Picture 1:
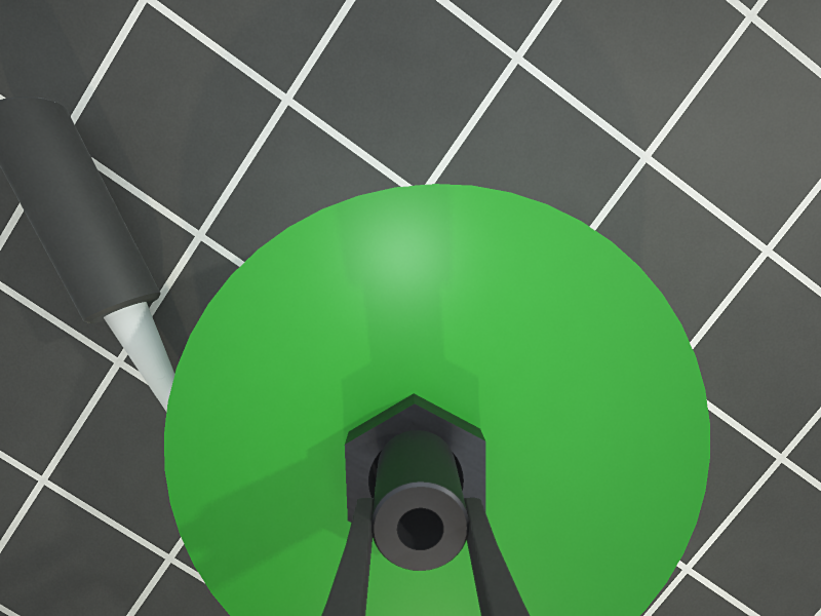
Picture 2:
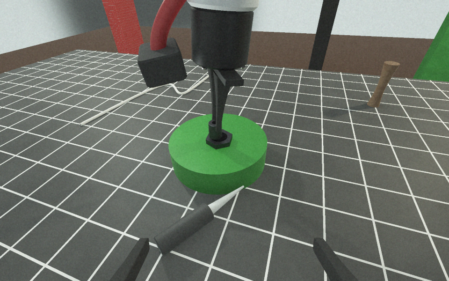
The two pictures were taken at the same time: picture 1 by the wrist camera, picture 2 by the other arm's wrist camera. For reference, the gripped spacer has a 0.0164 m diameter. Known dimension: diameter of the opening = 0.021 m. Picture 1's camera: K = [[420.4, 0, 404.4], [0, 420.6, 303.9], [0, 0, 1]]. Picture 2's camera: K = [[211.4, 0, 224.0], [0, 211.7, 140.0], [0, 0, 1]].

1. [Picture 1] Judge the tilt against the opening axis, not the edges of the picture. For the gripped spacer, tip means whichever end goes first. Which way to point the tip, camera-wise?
Away from the camera.
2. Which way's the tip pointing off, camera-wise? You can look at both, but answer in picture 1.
Toward the camera.
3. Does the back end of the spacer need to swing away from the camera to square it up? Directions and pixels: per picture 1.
No
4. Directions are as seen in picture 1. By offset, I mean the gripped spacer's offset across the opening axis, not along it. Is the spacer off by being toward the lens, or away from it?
Toward the lens, 4.9 mm.
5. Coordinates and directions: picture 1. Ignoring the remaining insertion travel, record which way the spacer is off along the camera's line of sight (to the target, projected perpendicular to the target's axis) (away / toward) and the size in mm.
Toward, 4.9 mm
